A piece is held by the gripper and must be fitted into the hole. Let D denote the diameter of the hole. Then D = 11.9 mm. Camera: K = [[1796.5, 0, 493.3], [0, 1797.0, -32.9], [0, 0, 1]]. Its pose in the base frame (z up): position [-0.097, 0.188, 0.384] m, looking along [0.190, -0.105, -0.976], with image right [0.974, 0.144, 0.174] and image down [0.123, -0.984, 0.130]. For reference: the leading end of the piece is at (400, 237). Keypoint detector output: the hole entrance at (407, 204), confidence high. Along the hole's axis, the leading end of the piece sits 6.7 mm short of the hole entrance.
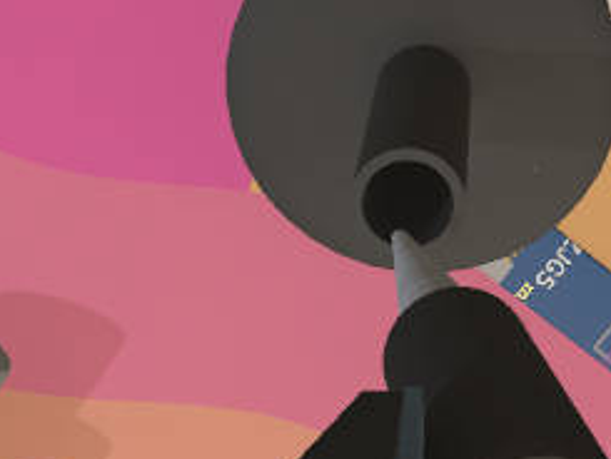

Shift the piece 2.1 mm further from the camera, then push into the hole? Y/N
No. That move goes the wrong way. Tilt the piece's tail end 8° to the left and 9° further from the camera, pivoting on its tip. Move the piece 2.1 mm nearer to the camera. Then guide it straight in.

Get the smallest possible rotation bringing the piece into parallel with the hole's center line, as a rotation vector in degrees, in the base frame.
[9, -8, 1]

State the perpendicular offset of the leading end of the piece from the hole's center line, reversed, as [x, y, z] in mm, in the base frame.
[0.3, 2.1, 0.3]

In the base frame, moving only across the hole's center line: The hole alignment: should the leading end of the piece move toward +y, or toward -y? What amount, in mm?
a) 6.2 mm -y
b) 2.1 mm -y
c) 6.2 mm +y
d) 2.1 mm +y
d

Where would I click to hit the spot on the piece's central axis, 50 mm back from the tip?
(452, 350)

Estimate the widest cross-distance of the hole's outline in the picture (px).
92 px

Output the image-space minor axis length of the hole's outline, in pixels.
87 px

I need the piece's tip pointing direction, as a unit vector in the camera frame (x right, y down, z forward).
[-0.16, -0.08, 0.98]

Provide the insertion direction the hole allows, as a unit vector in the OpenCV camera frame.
[0.00, -0.21, 0.98]

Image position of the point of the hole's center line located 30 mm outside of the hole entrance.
(395, 293)

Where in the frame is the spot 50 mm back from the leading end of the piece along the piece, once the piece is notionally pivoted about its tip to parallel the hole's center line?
(374, 417)

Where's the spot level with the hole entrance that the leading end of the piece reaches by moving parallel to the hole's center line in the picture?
(402, 219)
